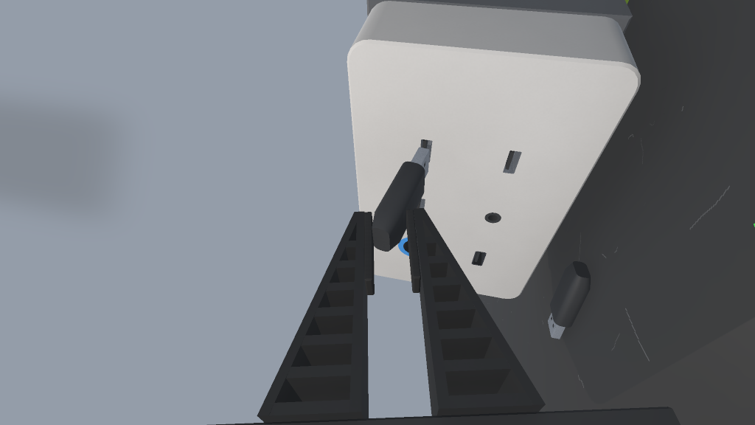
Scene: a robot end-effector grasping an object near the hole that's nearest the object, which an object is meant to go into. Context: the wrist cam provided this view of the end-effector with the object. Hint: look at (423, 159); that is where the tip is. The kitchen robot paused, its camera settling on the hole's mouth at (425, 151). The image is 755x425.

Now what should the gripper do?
Swing the object's tail end 11° right, pivoting on its tip. Turn it 3° clockwise, as seen from its tail end. Shift the object 3.5 mm away from the camera. Then guide it straight in.
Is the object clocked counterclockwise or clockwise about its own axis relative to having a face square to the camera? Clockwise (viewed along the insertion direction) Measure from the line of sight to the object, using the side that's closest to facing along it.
counterclockwise
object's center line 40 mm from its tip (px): (385, 231)
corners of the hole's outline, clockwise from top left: (421, 139), (432, 140), (429, 162), (419, 161)
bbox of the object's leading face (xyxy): [418, 146, 429, 171]
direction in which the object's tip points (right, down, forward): [0.40, -0.71, 0.58]
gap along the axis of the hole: 9.3 mm
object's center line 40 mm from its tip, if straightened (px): (407, 236)
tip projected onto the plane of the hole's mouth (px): (426, 144)
